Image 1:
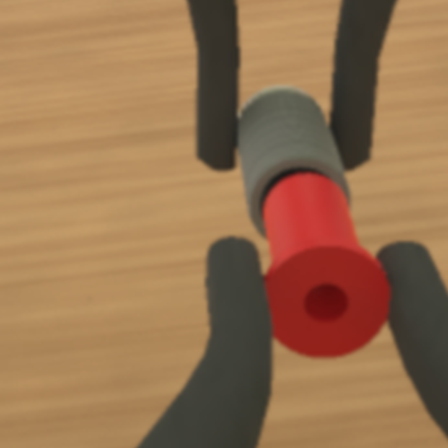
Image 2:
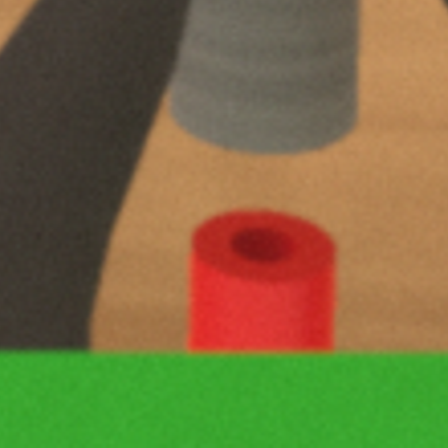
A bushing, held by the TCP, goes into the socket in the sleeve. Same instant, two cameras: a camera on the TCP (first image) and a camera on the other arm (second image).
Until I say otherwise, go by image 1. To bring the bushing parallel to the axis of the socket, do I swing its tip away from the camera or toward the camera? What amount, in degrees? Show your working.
Tip at [306, 212]
20 mm back along its center line: [324, 295]
If it were straight, that would be at [326, 290]
The difference has a component of 4.5 px away from the camera
At about 8.44 px/mm, that's 4.5 / 8.44 = 0.5 mm
Its rear end leans asin(0.5 / 20) = 1° that way, so its tip points toward the camera
So: away, 1°

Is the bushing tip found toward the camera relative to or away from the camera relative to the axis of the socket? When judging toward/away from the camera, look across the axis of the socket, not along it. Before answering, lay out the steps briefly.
Image 1: tip at [306, 212], socket at [299, 204]
Image 2: tip at [263, 245], socket at [262, 116]
Let g be the gap along the axis, d the offset away from image 1's camera, and s the offset to the right in image 1
s ≈ 0.5 mm
In image 1 it looks 1.1 mm out along the axis: 0.42 g + 0.91 d = 1.1
In image 2 it looks 8.5 mm out along the axis: 0.92 g - 0.4 d + 0.05 s = 8.5
Solving: g = 8.1 mm, d = -2.5 mm
So: toward
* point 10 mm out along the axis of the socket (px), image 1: [308, 238]
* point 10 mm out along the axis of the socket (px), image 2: [259, 251]
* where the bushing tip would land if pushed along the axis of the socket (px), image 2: [265, 132]
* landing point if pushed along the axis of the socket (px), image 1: [299, 185]

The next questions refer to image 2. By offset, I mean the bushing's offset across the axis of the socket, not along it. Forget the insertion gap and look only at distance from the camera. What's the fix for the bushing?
Move it away from the camera.

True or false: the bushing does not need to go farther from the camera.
False
